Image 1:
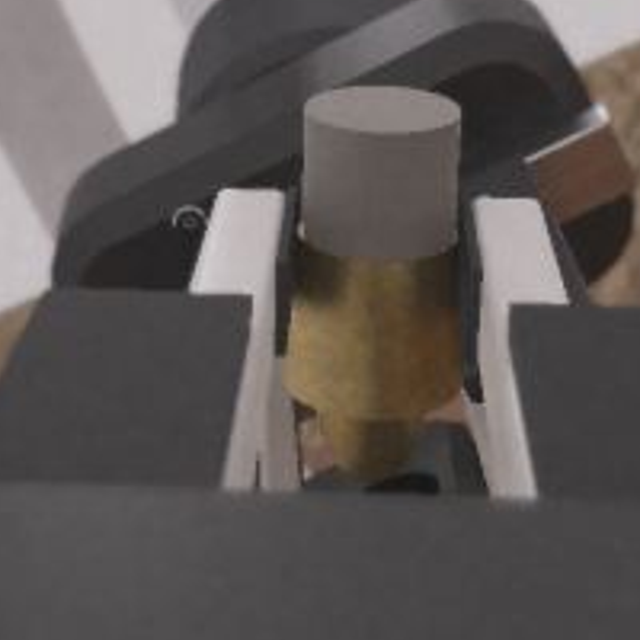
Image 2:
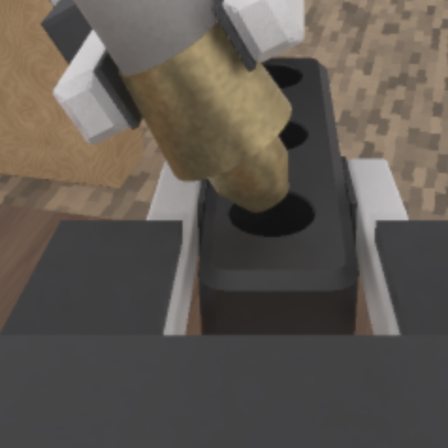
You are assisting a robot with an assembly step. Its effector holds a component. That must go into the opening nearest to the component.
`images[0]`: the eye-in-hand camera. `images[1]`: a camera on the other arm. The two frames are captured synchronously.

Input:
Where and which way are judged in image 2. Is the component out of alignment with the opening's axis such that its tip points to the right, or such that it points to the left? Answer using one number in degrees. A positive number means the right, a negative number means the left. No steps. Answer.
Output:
29

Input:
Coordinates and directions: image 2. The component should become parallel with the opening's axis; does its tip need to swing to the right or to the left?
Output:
Left

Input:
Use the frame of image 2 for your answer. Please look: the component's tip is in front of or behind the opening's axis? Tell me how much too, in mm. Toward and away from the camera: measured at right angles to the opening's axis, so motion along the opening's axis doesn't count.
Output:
In front, 2.7 mm

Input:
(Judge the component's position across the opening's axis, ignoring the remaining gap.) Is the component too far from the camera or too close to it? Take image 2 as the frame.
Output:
Too close to the camera, by 2.7 mm.

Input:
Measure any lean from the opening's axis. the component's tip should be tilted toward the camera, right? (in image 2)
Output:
no
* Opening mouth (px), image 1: x=383, y=509
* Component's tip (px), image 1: x=369, y=464
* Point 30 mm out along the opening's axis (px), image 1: x=257, y=290
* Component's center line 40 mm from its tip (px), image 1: x=382, y=129
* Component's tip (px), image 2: x=268, y=197
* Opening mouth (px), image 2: x=271, y=211
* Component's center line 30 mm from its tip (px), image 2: x=165, y=32
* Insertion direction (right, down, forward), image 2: [0.00, 0.87, 0.50]
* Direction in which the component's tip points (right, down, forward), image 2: [0.48, 0.78, 0.41]
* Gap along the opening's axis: 4.4 mm
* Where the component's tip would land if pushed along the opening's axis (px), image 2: x=268, y=221
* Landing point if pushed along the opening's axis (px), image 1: x=387, y=495

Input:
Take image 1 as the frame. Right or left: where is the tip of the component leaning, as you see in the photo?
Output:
left
